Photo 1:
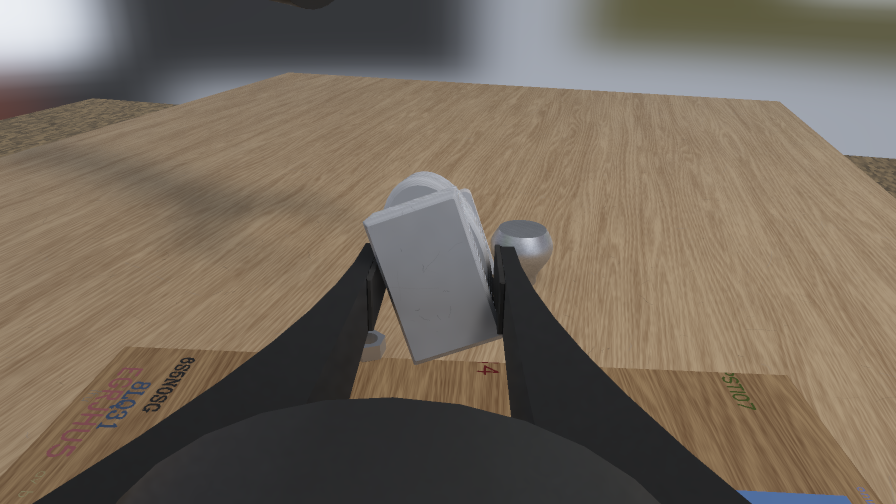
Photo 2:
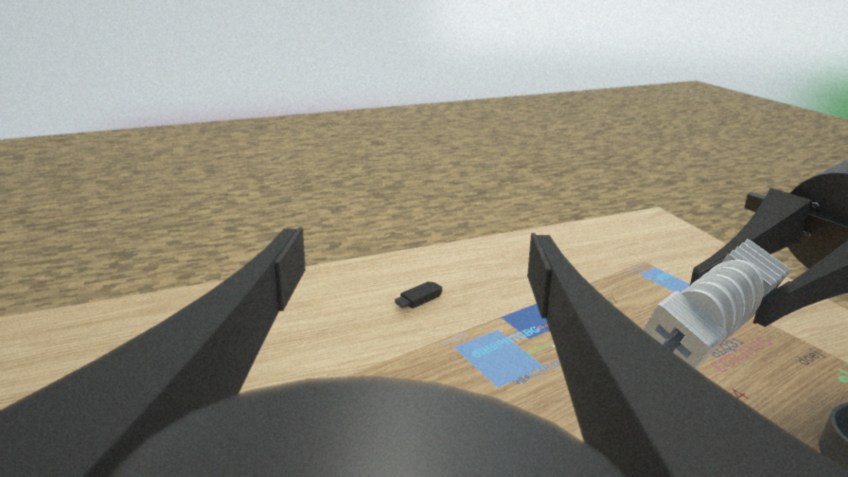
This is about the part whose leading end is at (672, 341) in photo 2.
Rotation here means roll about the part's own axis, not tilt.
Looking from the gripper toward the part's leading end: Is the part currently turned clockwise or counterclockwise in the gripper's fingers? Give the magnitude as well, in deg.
counterclockwise, 20 degrees
